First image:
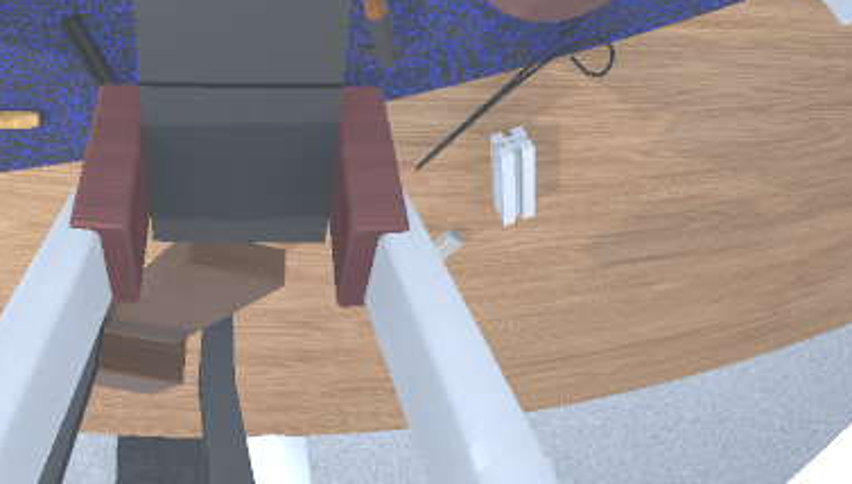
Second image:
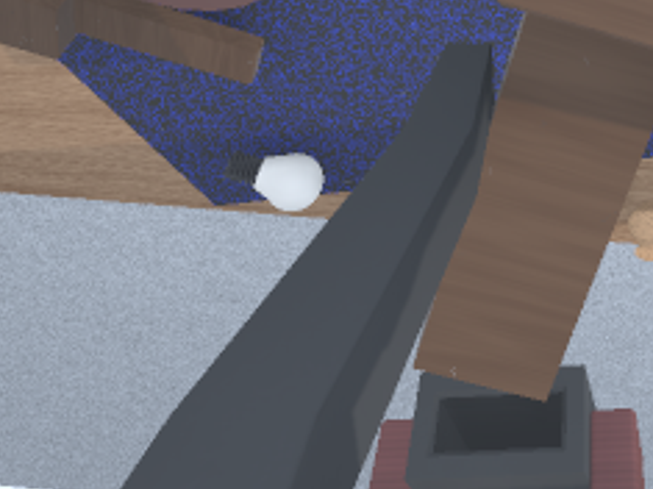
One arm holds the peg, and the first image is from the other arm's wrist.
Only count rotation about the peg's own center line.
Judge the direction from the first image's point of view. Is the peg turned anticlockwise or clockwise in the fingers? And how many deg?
0 degrees
